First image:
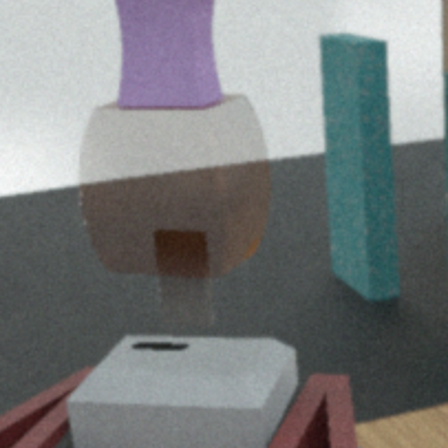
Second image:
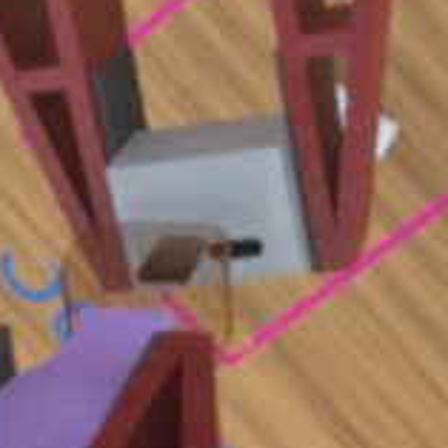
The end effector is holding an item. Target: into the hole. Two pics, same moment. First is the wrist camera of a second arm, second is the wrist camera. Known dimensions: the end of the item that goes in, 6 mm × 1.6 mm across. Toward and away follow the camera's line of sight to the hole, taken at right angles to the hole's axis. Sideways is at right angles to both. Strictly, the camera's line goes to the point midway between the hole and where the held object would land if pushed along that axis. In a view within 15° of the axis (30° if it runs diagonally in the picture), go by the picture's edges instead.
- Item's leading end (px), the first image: (188, 323)
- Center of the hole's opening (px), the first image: (160, 346)
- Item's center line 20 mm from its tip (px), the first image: (172, 136)
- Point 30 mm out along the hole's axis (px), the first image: (134, 74)
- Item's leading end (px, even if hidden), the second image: (183, 241)
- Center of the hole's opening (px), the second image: (236, 249)
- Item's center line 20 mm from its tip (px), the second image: (138, 317)
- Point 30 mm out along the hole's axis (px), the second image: (177, 368)
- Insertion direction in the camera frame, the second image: [-0.01, -0.31, 0.95]
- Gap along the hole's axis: 4.0 mm
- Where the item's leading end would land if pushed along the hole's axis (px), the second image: (191, 228)
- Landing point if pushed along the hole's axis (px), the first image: (192, 358)
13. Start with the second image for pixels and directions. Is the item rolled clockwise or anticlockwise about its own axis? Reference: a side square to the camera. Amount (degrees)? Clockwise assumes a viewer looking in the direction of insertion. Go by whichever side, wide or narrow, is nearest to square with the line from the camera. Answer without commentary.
Anticlockwise, 33°
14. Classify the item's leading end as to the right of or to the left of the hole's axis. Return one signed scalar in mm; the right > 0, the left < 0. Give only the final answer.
-5.8
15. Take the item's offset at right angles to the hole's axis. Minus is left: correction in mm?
5.8 mm
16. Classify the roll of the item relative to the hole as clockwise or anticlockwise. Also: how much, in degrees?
Clockwise, 8°
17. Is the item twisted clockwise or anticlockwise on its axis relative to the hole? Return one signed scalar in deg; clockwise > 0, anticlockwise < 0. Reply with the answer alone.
8
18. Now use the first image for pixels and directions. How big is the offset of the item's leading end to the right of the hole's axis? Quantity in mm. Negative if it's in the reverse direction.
3.4
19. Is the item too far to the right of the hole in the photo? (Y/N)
Y
